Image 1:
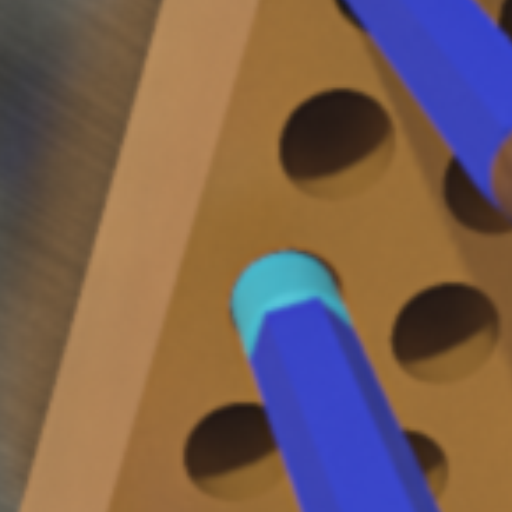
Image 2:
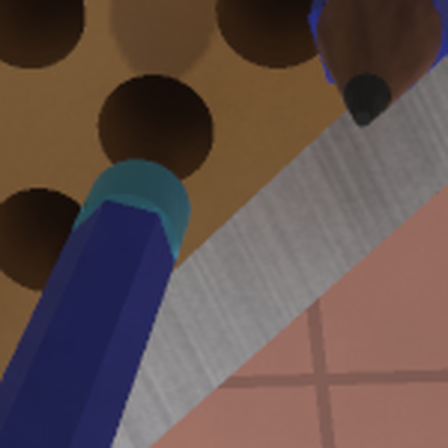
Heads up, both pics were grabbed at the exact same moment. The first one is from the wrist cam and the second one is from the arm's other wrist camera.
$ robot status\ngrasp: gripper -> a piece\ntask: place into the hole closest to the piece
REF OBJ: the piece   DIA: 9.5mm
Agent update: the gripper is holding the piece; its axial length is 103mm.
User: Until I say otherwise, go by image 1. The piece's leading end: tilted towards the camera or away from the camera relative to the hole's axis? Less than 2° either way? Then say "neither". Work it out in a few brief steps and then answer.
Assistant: Leading end at [282, 296]
30 mm back along its center line: [346, 454]
If it were straight, that would be at [351, 459]
The difference has a component of 6.1 px towards the camera
At about 10.95 px/mm, that's 6.1 / 10.95 = 0.6 mm
Its tail end leans asin(0.6 / 30) = 1° that way, so its leading end points away from the camera
Answer: neither
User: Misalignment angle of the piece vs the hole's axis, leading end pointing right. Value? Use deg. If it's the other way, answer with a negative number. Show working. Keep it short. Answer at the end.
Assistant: Leading end at [282, 296]
30 mm back along its center line: [346, 454]
If it were straight, that would be at [351, 459]
The difference has a component of 3.0 px left
At about 12.93 px/mm, that's 3.0 / 12.93 = 0.2 mm
Its tail end leans asin(0.2 / 30) = 0° that way
Answer: 0
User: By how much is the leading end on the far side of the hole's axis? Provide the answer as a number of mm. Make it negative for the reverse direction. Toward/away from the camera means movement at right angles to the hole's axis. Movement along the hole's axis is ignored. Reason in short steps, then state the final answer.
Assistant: Image 1: leading end at [282, 296], hole at [287, 302]
Image 2: leading end at [140, 203], hole at [155, 130]
Let g be the gap along the axis, d the offset away from image 1's camera, and s the offset to the right in image 1
s ≈ -0.2 mm
In image 1 it looks -0.7 mm out along the axis: 0.46 g + 0.89 d = -0.7
In image 2 it looks 6.7 mm out along the axis: 0.36 g - 0.88 d + 0.3 s = 6.7
Solving: g = 7.4 mm, d = -4.6 mm
Answer: -4.6
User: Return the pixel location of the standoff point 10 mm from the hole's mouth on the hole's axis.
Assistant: [307, 349]
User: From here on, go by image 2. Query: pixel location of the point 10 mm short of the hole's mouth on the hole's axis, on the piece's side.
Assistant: [138, 166]
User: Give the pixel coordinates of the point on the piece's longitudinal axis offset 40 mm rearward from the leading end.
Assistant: [57, 406]
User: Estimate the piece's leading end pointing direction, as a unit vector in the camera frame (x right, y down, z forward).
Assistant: [0.28, -0.35, 0.89]
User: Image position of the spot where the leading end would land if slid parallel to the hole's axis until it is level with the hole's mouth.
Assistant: [153, 176]
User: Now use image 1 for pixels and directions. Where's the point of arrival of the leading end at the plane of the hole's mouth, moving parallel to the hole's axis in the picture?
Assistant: [267, 263]
